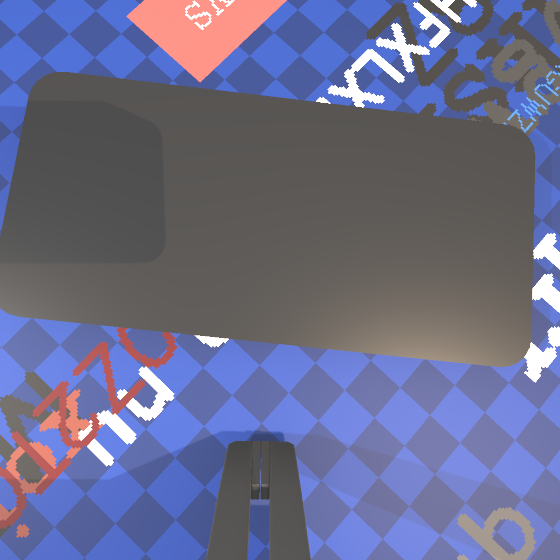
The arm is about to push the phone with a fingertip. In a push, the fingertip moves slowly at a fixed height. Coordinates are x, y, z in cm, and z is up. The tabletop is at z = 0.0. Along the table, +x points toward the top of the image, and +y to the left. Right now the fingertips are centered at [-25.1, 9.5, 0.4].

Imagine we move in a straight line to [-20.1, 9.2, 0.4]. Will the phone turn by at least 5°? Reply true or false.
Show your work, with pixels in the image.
The push goes from [261, 446] to [271, 274].
In the image, it goes mostly up.
The center of mass is at [275, 219].
The push's line passes through the center of mass.
Pushing up, through the center of mass, slides it with almost no turn.
Answer: false
